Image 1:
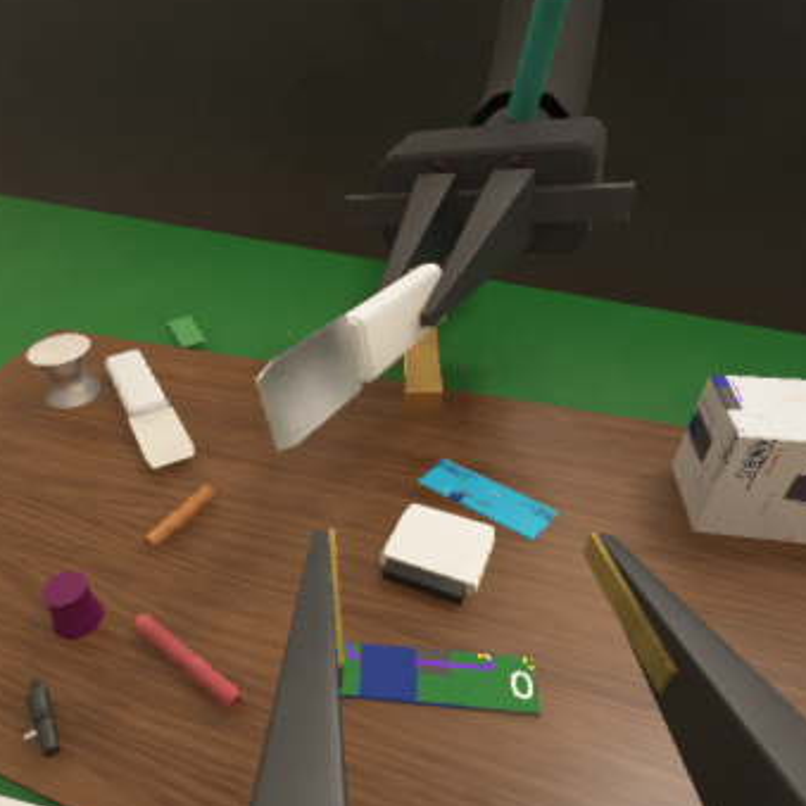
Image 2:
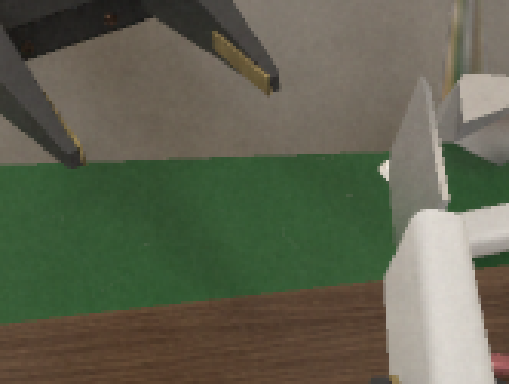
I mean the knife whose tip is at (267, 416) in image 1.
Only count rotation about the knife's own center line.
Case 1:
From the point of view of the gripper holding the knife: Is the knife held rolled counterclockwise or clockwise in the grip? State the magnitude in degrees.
Clockwise, 9°
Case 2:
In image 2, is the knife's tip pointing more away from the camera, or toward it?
Away
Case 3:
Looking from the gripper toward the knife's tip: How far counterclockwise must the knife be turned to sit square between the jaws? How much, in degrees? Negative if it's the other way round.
9
